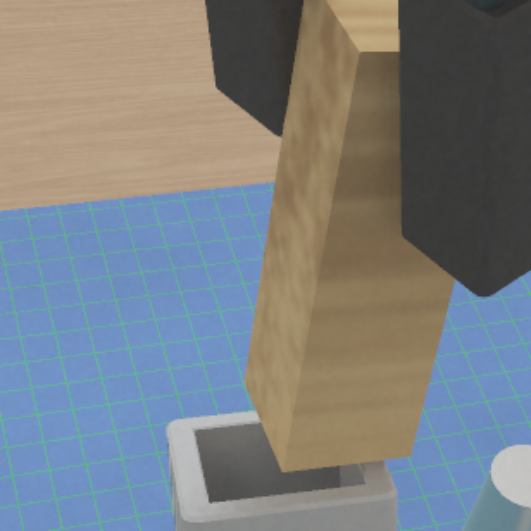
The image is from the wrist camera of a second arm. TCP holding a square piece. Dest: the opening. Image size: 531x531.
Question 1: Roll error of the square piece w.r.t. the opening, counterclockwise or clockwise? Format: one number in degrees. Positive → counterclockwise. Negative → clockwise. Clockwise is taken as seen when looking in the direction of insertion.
9
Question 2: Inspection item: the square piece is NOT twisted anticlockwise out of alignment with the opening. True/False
False
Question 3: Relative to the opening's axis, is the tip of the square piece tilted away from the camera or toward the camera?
Away
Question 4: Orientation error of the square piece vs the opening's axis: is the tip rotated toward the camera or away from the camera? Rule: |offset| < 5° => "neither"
Away
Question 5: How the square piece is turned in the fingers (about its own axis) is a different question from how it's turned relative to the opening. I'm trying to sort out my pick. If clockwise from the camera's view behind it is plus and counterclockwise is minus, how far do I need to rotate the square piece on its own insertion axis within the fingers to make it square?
-21°
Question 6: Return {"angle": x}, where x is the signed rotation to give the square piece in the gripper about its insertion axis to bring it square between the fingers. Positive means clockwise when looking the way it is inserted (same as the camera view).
{"angle": -21}
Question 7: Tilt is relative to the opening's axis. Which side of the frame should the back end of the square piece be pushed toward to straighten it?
Left
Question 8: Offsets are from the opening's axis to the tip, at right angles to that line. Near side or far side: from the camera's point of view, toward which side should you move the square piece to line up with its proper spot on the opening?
Near side
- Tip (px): x=326, y=419
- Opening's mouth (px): x=277, y=454
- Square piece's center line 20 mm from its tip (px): x=359, y=252
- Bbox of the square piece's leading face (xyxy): [243, 370, 410, 472]
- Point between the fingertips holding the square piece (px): x=369, y=170
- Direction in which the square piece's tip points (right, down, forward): [-0.18, 0.76, 0.62]
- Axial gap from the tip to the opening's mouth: 3.2 mm
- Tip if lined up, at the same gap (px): x=275, y=425
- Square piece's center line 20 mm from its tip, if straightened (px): x=319, y=225
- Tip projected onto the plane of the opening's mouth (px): x=327, y=448
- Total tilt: 17°
